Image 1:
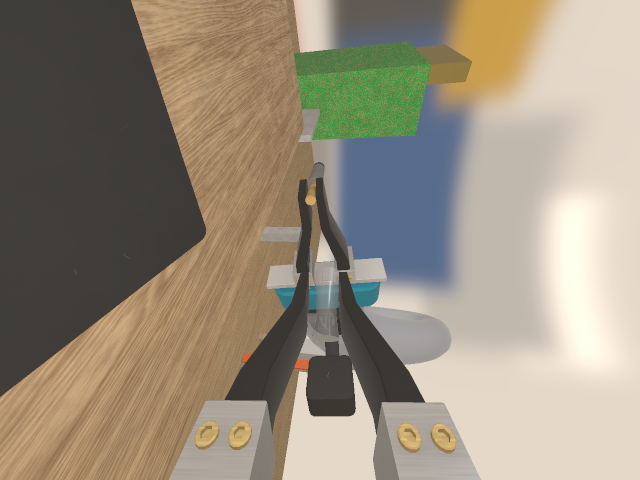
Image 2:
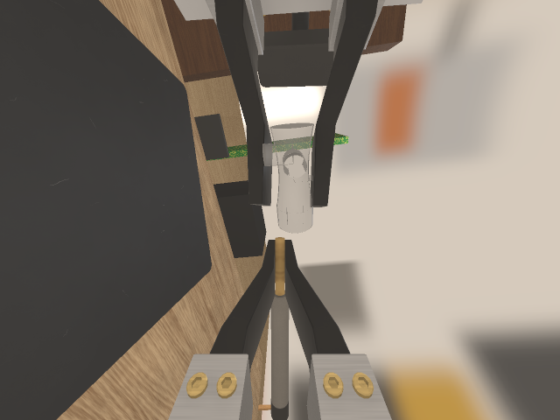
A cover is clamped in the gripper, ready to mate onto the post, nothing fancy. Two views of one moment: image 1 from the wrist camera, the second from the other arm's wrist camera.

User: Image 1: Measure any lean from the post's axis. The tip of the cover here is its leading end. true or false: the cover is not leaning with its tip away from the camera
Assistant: true
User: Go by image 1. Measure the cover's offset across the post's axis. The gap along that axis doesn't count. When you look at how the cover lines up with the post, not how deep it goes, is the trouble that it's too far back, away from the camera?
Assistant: Yes
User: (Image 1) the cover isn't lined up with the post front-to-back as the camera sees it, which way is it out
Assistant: back, away from the camera
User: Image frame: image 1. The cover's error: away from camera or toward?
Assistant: Away from the camera.
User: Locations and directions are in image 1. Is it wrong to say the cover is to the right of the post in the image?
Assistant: No
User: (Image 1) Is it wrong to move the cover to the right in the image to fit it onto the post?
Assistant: Yes
